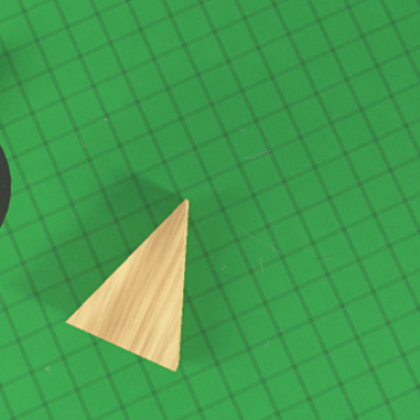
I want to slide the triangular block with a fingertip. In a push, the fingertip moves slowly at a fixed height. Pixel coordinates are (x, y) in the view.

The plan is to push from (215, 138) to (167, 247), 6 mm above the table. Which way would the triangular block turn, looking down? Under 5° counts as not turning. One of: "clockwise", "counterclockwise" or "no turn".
no turn
